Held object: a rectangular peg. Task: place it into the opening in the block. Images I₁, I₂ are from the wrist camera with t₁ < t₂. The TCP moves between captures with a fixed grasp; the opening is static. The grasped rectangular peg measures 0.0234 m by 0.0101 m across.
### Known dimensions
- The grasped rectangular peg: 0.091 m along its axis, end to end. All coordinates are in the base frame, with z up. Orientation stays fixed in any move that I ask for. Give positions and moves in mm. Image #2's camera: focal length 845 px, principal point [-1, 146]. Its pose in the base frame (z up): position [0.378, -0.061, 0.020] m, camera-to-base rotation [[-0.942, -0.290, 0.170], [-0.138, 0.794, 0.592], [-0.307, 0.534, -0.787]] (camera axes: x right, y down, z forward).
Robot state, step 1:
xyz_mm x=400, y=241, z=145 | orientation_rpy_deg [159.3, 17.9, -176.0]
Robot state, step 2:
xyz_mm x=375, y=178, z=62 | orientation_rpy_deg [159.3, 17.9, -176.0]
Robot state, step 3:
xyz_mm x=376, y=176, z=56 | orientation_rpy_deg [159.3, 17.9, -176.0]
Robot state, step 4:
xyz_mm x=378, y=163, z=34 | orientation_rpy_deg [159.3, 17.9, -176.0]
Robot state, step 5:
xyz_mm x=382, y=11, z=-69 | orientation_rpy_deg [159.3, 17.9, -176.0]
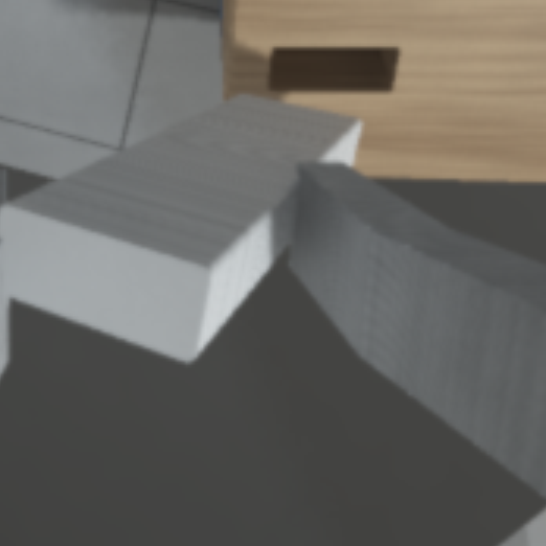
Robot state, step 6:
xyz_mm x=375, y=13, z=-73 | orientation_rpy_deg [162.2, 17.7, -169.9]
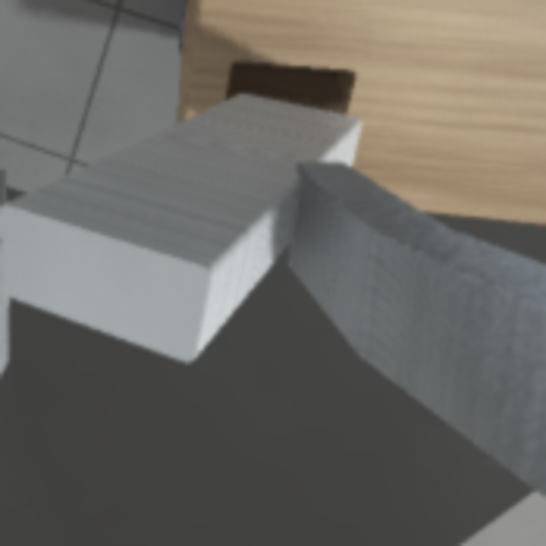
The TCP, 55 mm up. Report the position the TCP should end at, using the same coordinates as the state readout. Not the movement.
x=375, y=13, z=-18
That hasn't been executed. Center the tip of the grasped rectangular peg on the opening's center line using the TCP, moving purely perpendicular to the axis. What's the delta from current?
x=1, y=-4, z=0
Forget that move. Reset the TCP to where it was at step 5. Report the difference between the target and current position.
x=7, y=-2, z=4
